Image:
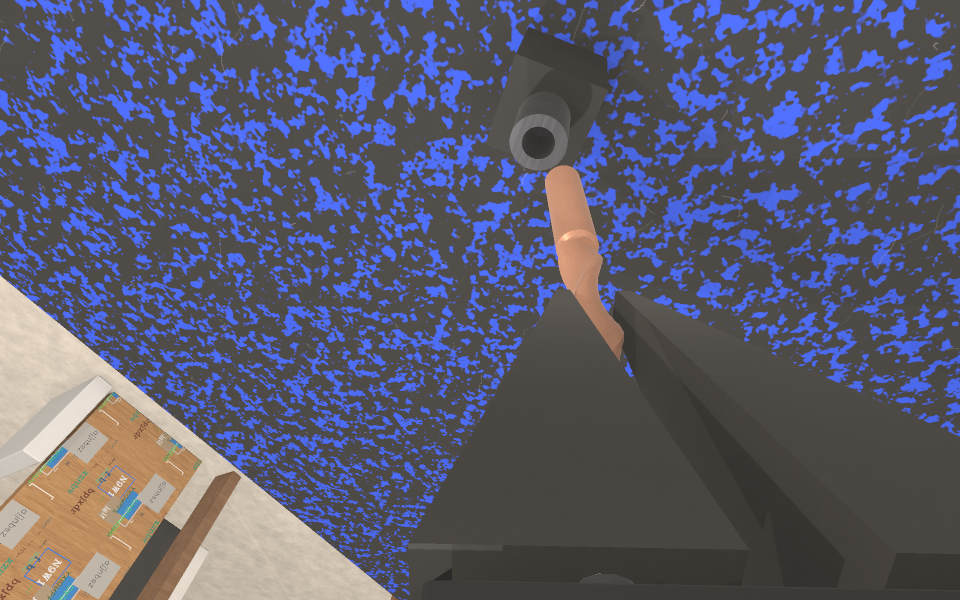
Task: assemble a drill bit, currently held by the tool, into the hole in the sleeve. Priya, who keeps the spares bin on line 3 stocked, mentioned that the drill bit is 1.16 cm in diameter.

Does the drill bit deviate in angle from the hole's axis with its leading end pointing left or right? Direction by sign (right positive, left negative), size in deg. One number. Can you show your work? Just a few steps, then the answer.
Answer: Leading end at [562, 180]
50 mm back along its center line: [581, 265]
If it were straight, that would be at [552, 262]
The difference has a component of 29.2 px right
At about 3.87 px/mm, that's 29.2 / 3.87 = 7.5 mm
Its back end leans asin(7.5 / 50) = 9° that way, so its leading end points left
So: -9

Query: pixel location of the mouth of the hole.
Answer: [538, 143]

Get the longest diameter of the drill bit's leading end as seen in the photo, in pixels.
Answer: 28

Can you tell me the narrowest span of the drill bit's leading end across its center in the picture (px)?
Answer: 25

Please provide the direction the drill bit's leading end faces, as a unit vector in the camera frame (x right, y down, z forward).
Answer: [0.01, -0.62, 0.79]

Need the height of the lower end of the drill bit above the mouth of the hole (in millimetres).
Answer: 30.1

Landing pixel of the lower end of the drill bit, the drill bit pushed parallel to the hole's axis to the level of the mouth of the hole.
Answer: [566, 145]
